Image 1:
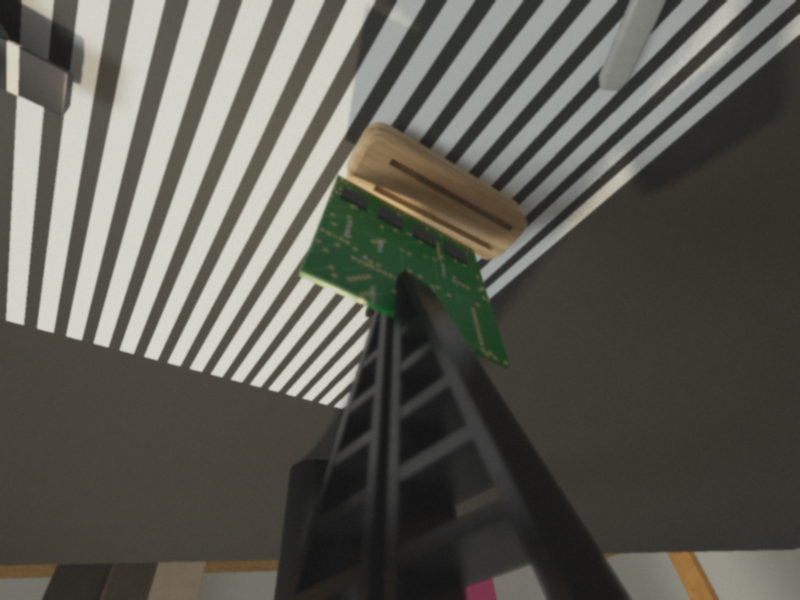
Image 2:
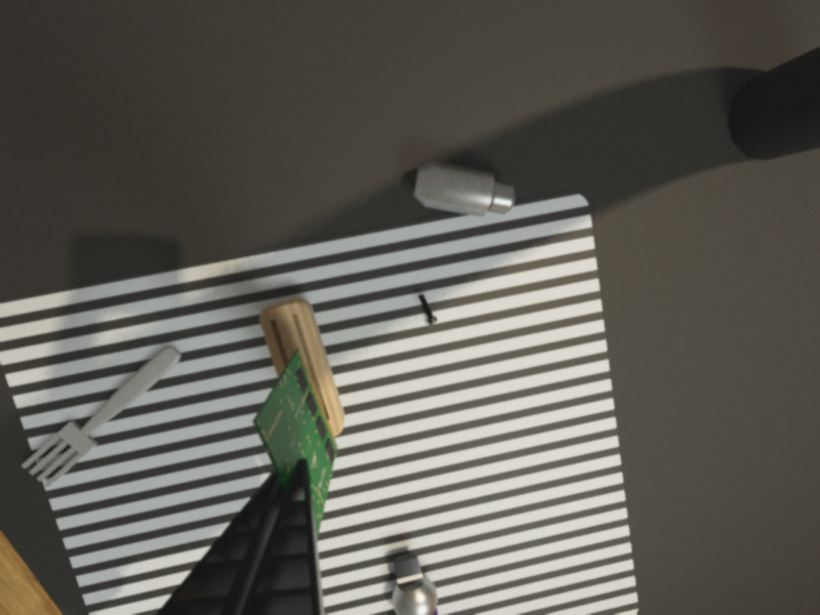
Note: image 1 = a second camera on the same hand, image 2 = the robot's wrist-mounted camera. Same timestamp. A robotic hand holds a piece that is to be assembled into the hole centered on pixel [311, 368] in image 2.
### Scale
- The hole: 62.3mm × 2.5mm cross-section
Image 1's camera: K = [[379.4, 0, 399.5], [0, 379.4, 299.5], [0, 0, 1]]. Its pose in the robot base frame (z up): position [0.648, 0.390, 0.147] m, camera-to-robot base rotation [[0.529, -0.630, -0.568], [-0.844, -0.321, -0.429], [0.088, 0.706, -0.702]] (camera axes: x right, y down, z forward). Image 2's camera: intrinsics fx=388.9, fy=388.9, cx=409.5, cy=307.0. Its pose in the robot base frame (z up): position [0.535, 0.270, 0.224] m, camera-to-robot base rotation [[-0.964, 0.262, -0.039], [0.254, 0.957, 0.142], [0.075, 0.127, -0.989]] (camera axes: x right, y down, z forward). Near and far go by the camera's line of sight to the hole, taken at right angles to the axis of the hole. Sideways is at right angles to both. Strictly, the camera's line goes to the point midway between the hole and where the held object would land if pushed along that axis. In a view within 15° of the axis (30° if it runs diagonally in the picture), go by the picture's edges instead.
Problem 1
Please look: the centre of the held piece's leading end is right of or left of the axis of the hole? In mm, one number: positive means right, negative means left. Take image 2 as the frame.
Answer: +10.9

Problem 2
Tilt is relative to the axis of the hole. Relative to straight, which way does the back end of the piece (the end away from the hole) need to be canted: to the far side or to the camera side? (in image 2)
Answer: Camera side

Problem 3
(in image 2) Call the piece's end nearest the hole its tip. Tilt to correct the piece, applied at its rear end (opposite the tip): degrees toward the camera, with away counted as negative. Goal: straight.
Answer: 9°

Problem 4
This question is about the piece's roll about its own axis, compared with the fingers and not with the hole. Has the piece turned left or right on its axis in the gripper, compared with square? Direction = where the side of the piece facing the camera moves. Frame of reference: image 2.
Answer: Left

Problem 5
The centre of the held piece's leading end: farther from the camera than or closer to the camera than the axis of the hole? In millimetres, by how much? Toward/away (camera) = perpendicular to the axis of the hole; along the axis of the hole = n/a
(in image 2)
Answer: 11.4 mm farther
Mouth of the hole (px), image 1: (438, 220)
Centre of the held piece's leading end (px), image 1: (408, 215)
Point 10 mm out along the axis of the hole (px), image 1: (442, 234)
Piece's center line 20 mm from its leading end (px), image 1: (410, 239)
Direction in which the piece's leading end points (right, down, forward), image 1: [0.00, -0.60, 0.80]
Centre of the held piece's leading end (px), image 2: (318, 399)
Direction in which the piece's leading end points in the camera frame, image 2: [-0.04, -0.29, 0.96]
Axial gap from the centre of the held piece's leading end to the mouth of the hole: 7.6 mm
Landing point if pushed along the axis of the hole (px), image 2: (320, 394)
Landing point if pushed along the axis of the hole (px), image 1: (407, 205)
